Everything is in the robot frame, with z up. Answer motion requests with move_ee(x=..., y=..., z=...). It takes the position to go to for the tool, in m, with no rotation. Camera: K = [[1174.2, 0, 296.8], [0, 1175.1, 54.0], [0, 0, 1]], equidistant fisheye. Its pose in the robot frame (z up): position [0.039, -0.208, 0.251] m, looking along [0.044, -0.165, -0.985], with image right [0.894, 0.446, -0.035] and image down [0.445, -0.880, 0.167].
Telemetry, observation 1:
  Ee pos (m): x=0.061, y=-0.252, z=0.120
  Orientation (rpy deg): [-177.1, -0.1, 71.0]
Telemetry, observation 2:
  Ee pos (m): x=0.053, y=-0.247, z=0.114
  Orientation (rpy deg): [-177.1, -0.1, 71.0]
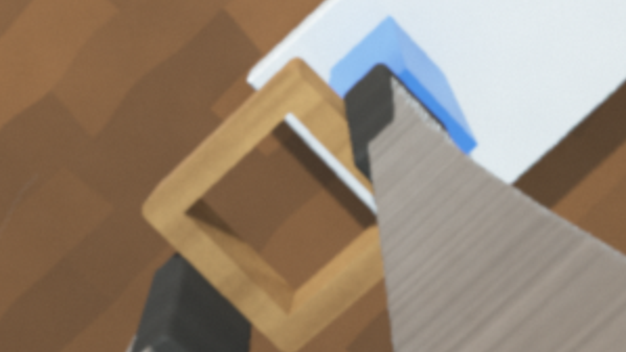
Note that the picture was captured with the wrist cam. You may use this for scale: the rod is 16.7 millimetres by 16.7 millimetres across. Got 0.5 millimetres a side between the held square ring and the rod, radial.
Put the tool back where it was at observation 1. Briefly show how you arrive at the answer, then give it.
Now at x=0.053, y=-0.247, z=0.114
Move by x=0.008, y=-0.005, z=0.006
x: 0.053 + 0.008 = 0.061
y: -0.247 - 0.005 = -0.252
z: 0.114 + 0.006 = 0.120
Final answer: move_ee(x=0.061, y=-0.252, z=0.120)
